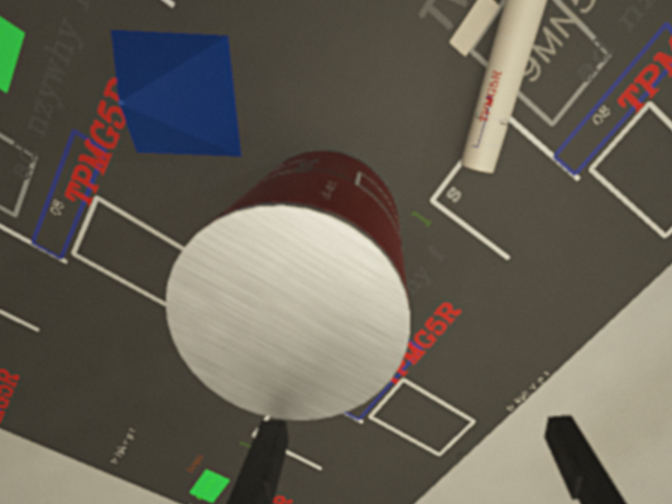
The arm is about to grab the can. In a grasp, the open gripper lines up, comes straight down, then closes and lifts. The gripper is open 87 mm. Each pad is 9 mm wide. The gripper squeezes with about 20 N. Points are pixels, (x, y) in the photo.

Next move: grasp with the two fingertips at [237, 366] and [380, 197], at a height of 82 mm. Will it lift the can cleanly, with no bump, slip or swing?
Yes
